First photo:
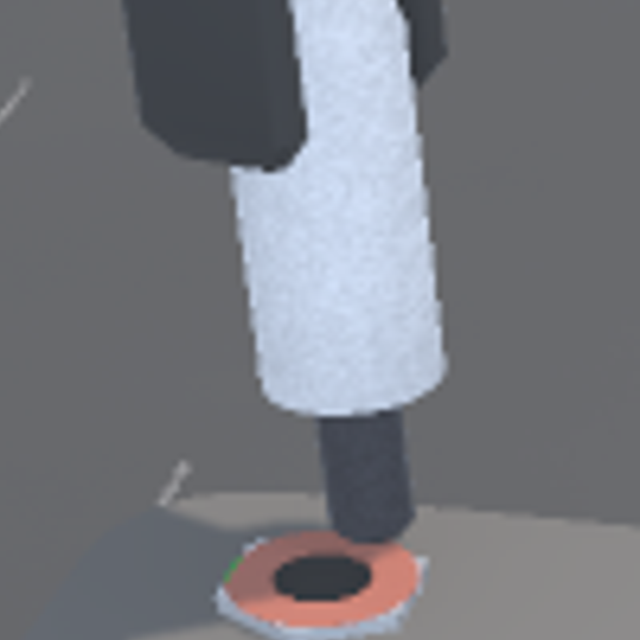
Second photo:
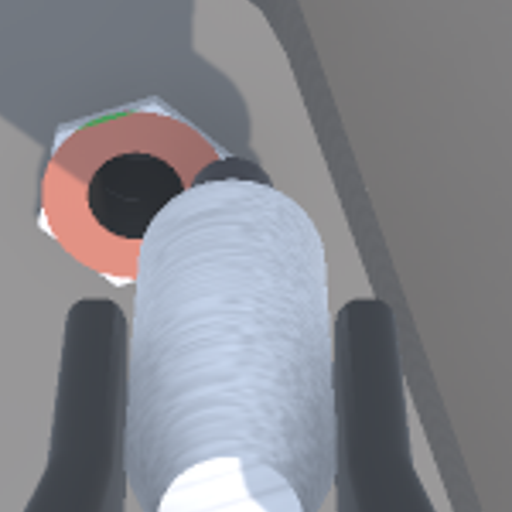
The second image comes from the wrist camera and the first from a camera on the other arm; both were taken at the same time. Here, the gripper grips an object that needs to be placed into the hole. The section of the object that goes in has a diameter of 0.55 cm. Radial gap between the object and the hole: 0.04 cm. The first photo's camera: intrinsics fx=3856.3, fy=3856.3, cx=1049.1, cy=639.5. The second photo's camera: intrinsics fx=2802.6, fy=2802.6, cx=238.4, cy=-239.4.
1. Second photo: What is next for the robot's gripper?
Swing the object's tail end 4° to the far side, pivoting on its tip. Shift the object 6.2 mm left and 0.6 mm to the far side. Then guide it straight in.
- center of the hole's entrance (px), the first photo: (322, 578)
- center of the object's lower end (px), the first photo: (373, 530)
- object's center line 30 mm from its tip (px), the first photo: (316, 90)
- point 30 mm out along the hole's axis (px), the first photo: (292, 136)
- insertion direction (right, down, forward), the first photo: [-0.04, 0.86, 0.51]
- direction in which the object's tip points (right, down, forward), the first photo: [0.03, 0.87, 0.49]
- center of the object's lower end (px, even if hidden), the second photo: (232, 191)
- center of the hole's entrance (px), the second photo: (136, 195)
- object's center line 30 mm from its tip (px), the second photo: (230, 419)
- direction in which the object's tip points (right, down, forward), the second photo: [0.00, -0.26, 0.97]
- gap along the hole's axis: 0.3 mm
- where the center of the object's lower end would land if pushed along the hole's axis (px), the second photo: (232, 189)
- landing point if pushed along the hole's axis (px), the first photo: (373, 534)
